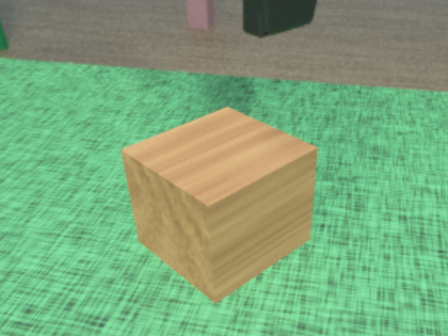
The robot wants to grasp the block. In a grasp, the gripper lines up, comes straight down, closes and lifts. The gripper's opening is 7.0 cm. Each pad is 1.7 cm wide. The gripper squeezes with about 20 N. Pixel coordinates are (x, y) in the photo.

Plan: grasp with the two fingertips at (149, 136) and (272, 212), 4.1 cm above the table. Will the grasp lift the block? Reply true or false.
true
